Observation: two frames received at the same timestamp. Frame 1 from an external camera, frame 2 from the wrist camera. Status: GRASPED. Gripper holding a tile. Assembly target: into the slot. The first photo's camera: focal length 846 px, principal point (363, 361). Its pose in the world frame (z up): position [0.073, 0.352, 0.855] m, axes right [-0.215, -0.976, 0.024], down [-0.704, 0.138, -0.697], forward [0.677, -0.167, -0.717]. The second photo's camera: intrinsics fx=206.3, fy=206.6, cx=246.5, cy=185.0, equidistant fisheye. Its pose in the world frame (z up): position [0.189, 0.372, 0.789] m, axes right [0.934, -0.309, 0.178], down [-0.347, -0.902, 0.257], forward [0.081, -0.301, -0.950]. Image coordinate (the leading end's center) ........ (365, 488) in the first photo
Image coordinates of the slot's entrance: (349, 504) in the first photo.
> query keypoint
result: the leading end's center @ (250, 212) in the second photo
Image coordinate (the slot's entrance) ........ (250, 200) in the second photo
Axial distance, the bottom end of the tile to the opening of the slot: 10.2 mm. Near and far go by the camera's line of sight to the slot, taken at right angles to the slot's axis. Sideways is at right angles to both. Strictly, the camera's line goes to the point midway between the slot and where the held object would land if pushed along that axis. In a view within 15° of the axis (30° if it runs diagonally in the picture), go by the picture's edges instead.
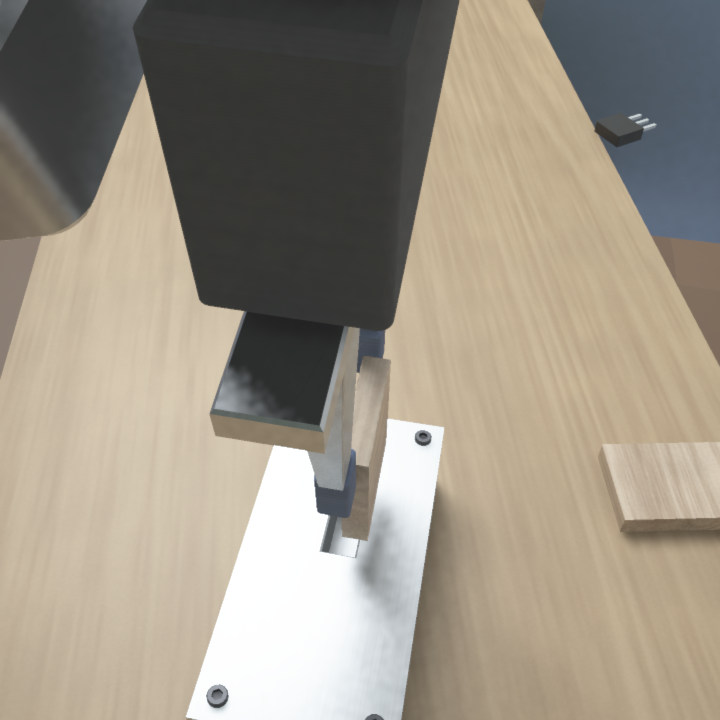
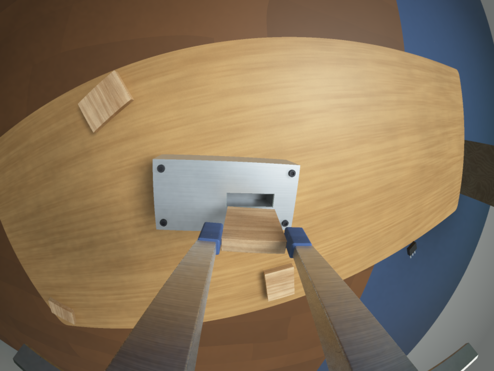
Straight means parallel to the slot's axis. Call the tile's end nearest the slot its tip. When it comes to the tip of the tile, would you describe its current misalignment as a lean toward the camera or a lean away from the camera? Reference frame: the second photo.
Away

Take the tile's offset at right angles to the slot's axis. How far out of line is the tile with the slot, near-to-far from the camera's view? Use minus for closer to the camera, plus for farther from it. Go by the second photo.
+3 mm

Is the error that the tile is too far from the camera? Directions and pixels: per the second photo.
Yes

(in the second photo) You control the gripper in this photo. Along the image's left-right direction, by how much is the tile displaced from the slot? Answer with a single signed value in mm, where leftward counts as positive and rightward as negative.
+3 mm

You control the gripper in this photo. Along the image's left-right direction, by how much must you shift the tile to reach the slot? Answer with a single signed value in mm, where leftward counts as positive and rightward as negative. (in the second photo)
-3 mm

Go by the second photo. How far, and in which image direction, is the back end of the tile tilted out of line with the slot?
8° to the left

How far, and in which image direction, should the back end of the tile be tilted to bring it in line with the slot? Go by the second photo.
8° to the right

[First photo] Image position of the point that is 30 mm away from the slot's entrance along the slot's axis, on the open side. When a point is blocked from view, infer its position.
(350, 432)

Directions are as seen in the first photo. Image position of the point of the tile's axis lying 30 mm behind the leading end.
(365, 428)

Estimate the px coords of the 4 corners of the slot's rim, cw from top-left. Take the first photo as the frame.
(344, 457), (374, 462), (354, 556), (321, 550)

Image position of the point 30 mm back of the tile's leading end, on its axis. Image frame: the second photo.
(253, 237)

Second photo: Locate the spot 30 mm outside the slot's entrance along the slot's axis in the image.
(261, 219)

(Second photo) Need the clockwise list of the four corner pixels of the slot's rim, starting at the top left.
(227, 193), (273, 194), (272, 206), (226, 206)

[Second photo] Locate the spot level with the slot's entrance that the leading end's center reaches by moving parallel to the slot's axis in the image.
(247, 206)

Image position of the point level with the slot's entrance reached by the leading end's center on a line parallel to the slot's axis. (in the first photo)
(364, 511)
